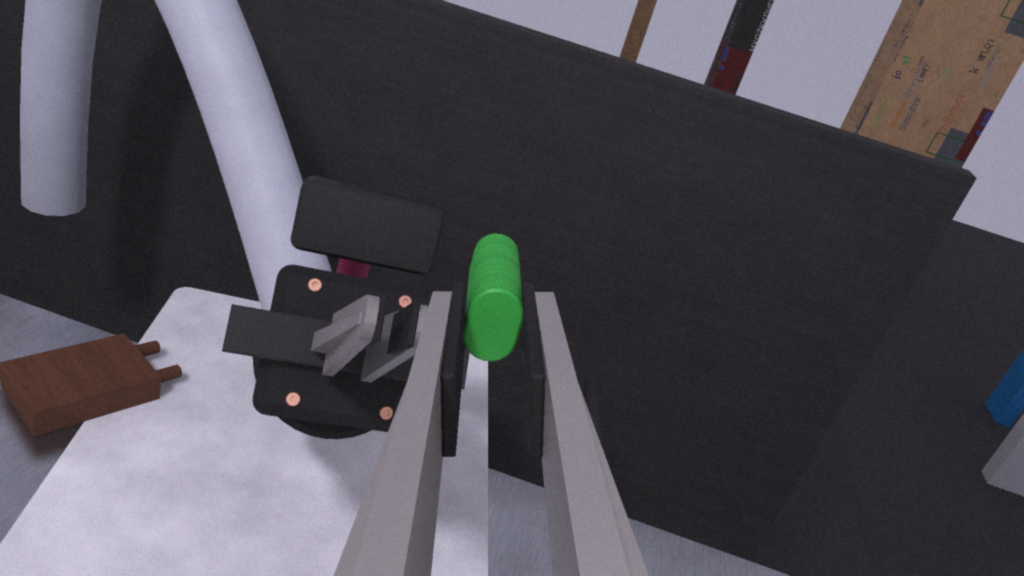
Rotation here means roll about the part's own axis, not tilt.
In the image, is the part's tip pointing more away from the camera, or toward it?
away
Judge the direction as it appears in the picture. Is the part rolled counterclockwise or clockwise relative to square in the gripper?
clockwise
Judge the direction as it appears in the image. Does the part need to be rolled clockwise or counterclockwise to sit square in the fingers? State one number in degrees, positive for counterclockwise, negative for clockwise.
14.0
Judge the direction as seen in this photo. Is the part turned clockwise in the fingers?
yes
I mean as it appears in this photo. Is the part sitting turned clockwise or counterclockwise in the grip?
clockwise
